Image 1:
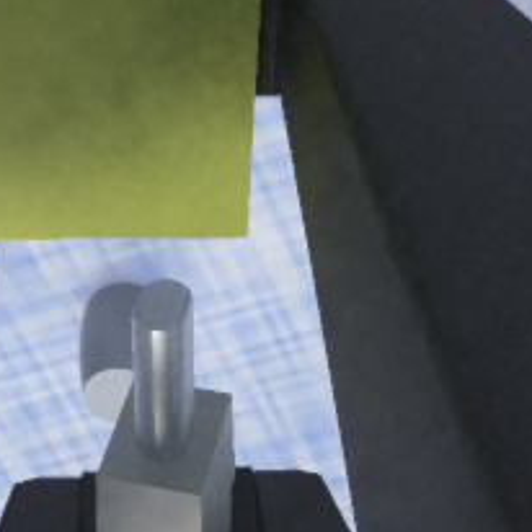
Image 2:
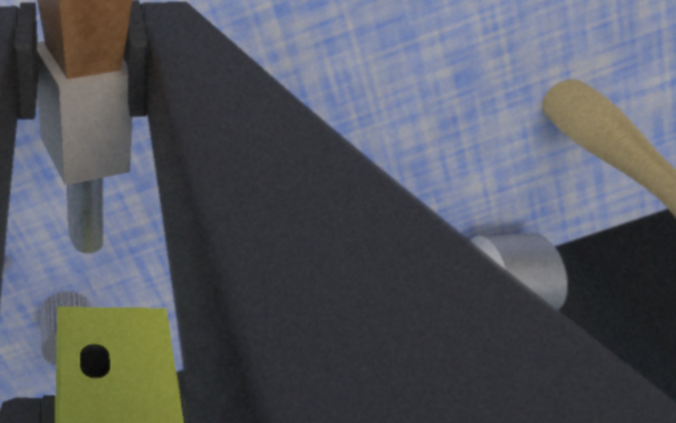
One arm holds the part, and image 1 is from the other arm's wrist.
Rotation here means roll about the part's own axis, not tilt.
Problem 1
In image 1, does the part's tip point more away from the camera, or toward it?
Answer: toward
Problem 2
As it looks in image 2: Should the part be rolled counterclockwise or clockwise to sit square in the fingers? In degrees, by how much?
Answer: clockwise, 17 deg
